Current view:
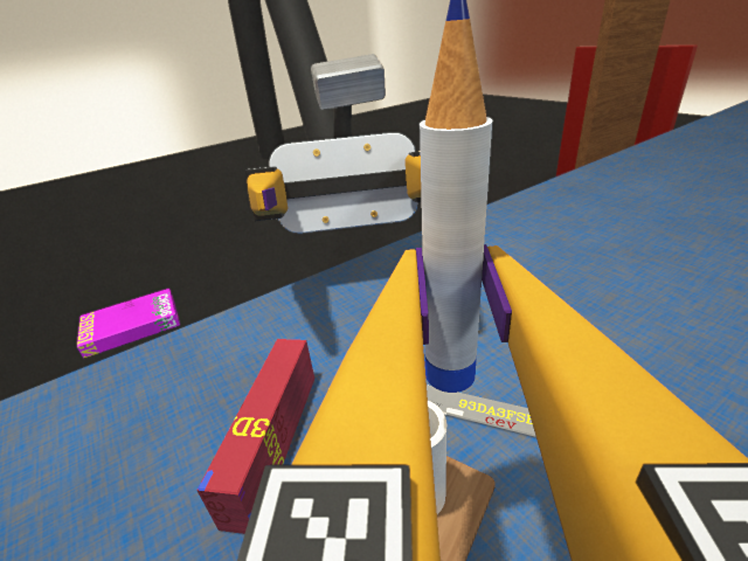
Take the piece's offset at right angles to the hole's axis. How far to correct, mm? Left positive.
12 mm
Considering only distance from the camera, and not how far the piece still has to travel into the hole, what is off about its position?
It is too close to the camera
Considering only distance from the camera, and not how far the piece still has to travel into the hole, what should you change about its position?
Move it farther from the camera
